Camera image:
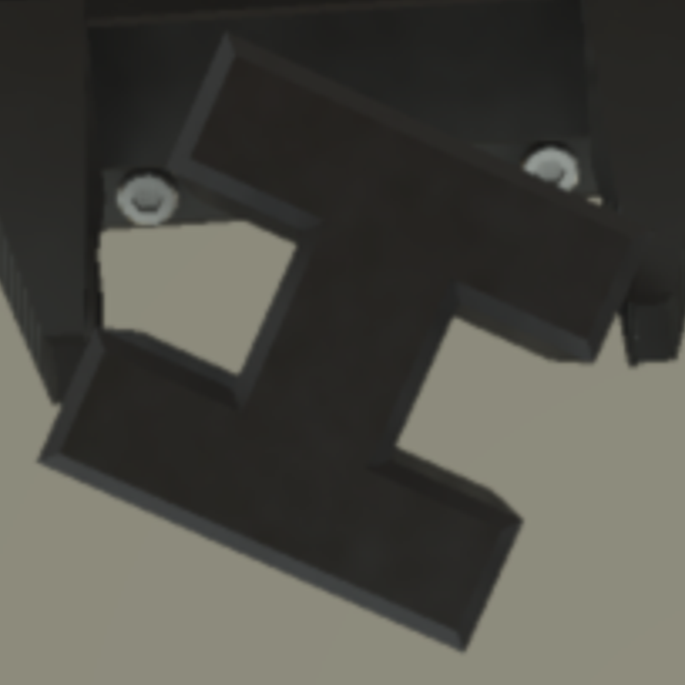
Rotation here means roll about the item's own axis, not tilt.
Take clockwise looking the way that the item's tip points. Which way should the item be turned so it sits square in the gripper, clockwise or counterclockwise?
clockwise

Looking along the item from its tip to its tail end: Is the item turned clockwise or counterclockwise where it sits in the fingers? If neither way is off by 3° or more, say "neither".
clockwise
